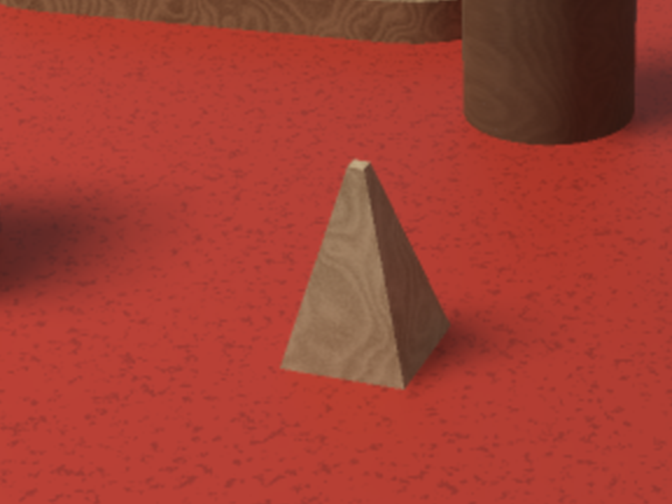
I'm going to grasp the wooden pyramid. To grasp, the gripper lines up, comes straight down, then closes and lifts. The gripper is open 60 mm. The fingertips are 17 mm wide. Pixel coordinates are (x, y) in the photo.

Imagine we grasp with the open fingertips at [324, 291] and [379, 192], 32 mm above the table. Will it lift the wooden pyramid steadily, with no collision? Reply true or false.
true
